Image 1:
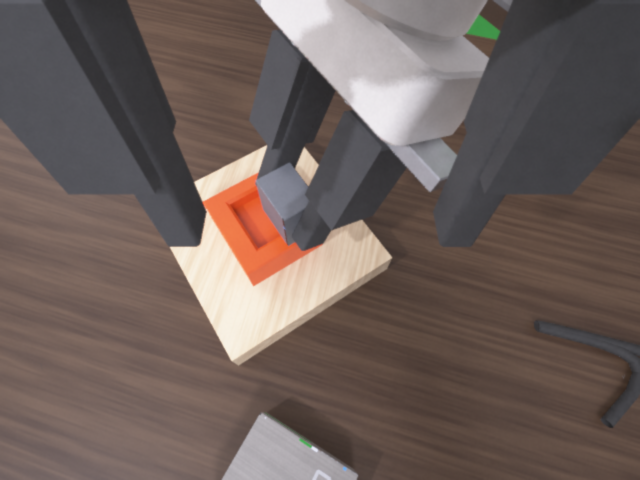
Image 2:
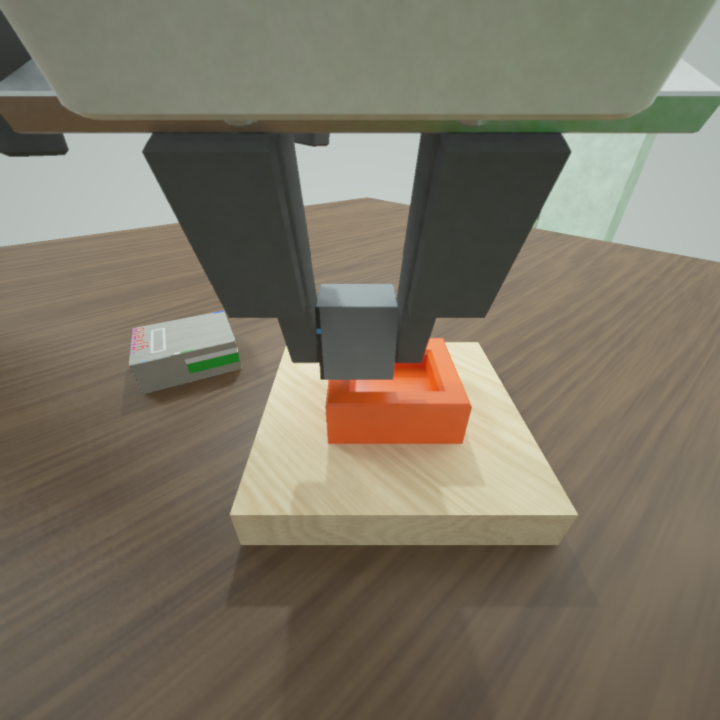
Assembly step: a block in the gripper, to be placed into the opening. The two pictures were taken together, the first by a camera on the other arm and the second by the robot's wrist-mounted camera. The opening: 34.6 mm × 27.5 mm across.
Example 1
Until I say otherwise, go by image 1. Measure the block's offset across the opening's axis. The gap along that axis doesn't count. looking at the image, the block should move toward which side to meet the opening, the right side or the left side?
the left side

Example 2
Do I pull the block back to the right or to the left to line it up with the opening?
left
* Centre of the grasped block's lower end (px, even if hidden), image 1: (290, 218)
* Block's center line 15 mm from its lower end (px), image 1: (289, 205)
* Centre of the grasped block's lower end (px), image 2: (356, 365)
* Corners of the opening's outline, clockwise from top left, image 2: (354, 351), (428, 351), (440, 388), (353, 388)

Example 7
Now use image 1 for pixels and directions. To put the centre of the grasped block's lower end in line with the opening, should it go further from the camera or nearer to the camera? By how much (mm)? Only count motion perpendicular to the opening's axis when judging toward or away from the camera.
Further, 11.8 mm

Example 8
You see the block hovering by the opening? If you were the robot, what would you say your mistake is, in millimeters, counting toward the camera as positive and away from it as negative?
+11.8 mm
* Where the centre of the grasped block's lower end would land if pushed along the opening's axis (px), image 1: (291, 225)
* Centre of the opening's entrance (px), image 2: (394, 368)

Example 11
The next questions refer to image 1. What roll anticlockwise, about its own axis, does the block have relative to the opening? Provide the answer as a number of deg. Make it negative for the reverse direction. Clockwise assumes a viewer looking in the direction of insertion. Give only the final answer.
0
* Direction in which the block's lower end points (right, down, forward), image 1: [0.00, 0.42, 0.91]

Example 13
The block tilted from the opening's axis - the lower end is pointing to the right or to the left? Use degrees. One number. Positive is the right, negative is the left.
0
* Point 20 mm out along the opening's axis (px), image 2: (397, 328)
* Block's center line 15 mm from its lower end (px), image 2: (356, 332)
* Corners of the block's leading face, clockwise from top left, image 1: (264, 209), (293, 193), (318, 228), (288, 245)
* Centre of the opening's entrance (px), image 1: (263, 213)
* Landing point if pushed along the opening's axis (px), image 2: (356, 381)
